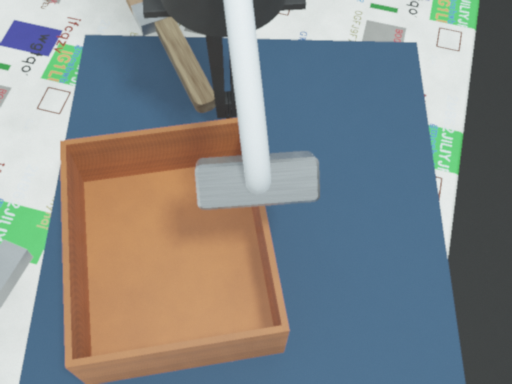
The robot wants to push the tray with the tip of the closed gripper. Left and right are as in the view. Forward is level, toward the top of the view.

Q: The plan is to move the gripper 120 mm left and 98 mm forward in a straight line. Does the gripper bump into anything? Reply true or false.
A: false
